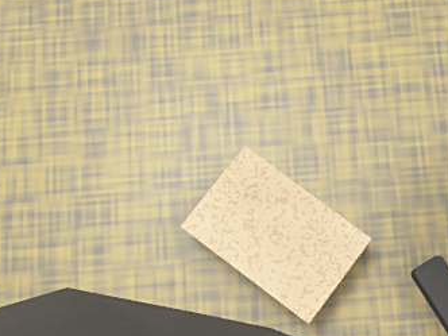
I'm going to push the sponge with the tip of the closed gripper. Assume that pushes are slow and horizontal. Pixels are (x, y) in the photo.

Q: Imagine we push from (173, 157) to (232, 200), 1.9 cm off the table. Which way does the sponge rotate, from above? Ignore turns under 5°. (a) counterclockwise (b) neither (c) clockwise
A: b
